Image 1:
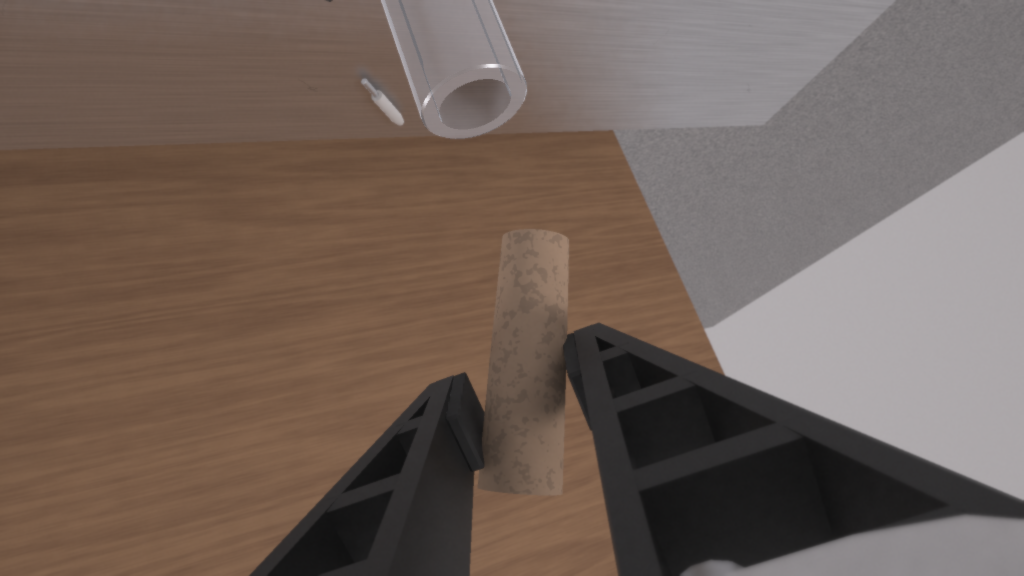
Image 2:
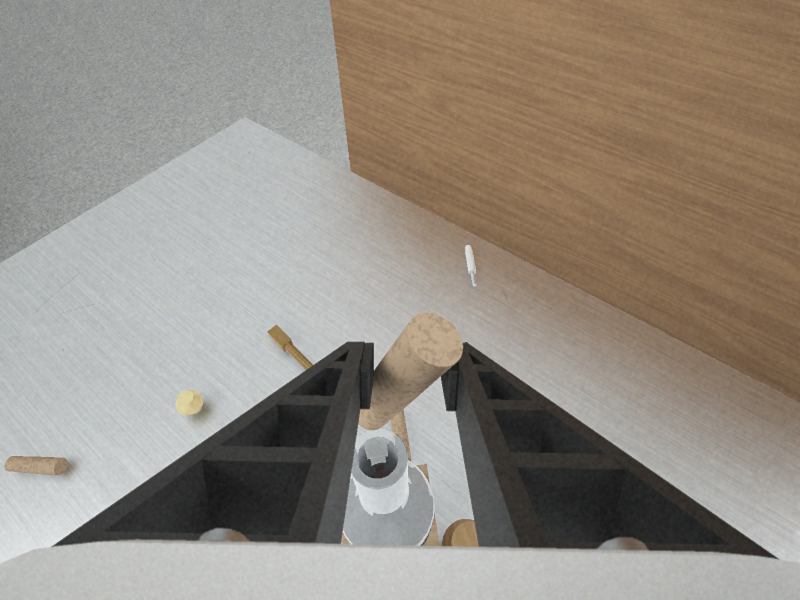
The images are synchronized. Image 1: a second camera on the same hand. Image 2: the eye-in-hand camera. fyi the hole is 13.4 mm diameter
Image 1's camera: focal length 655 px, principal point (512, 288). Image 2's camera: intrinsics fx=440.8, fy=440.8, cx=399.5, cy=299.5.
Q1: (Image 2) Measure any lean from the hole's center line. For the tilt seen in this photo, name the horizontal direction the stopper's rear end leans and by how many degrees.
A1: Right, 24°
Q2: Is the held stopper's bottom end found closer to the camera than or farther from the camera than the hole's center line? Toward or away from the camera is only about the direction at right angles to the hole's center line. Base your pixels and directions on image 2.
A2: farther
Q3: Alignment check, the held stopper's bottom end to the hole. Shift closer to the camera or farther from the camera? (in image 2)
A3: closer
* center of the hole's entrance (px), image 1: (475, 105)
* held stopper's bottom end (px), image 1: (535, 239)
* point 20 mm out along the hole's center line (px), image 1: (511, 201)
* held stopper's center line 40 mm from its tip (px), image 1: (520, 482)
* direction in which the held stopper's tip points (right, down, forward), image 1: [0.07, -0.97, 0.22]
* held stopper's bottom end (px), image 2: (370, 410)
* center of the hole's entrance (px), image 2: (377, 457)
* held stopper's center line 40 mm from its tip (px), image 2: (432, 341)
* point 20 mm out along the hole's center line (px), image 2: (374, 436)
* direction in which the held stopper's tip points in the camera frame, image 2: [-0.39, 0.56, 0.73]
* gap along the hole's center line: 25.7 mm
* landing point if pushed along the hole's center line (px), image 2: (375, 439)
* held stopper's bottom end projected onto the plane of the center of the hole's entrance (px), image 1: (489, 119)
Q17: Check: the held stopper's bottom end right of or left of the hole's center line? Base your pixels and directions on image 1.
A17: right
